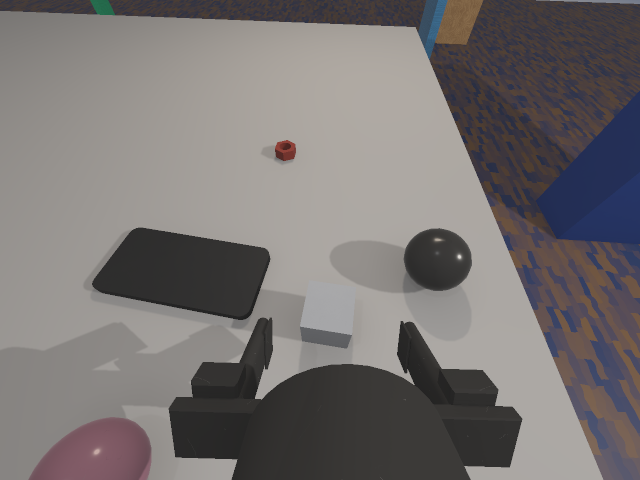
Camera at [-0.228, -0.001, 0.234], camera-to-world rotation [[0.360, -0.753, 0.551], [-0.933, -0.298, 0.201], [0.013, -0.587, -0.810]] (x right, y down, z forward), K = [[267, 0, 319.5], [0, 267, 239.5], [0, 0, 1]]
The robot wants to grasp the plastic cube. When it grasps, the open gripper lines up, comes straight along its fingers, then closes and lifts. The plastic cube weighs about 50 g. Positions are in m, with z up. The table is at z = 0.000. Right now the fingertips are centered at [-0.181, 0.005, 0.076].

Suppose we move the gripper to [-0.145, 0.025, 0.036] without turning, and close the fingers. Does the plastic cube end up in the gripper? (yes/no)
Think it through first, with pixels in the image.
Open fingertips: [277, 296] and [370, 299]
Their height above the table: 0.036 m
Way in: clear.
The fingers overlap it by 0.017 m from their tips.
Width at the pads: 0.040 m
Once gripped, the pads press on it head-on.
Weight: about 50 g
Center of mass: [328, 314]
The pads can hold that.
Answer: yes

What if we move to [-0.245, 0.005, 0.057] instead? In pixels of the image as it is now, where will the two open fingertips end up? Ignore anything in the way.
[219, 465] and [364, 469]

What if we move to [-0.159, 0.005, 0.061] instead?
[290, 309] and [399, 312]

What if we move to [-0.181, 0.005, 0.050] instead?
[277, 346] and [388, 349]

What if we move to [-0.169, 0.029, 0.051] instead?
[255, 315] and [359, 318]

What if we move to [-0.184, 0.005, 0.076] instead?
[270, 338] and [397, 341]

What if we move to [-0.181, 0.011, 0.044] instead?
[270, 345] and [377, 348]

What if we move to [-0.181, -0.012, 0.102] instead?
[296, 330] and [446, 335]
